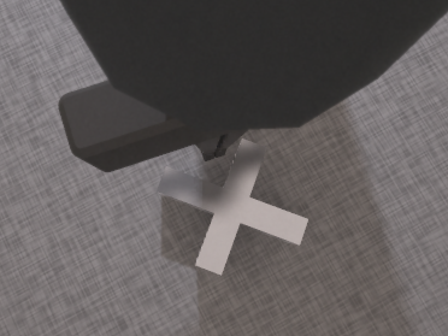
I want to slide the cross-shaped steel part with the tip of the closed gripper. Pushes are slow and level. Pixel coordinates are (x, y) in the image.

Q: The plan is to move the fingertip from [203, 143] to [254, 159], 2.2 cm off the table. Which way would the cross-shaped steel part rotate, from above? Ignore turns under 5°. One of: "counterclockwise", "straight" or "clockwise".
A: clockwise
